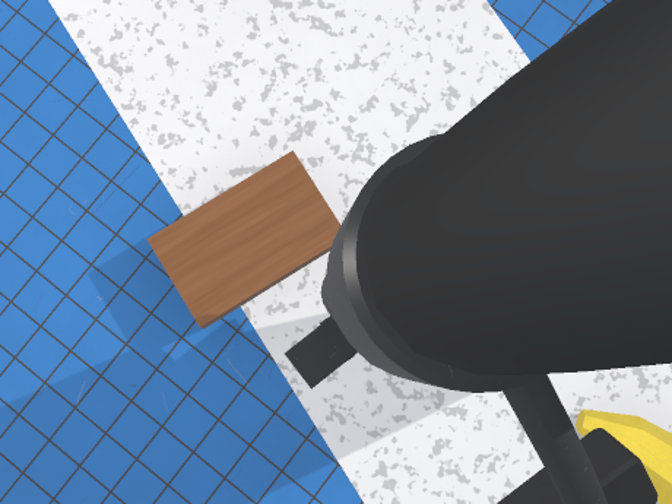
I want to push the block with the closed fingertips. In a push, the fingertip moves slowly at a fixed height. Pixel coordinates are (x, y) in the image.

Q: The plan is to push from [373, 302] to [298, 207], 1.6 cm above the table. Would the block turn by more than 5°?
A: Yes
